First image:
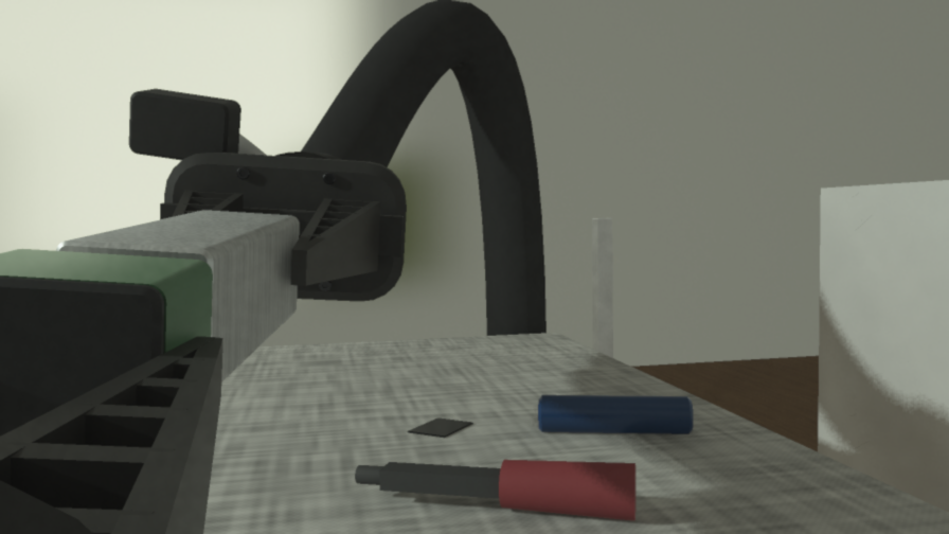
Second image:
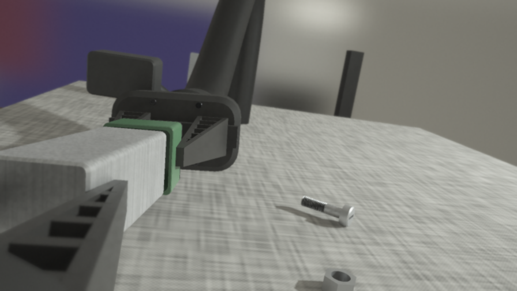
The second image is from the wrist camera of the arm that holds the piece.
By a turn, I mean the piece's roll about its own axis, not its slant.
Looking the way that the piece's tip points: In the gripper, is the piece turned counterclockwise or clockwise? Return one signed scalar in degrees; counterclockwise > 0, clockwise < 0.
0.0
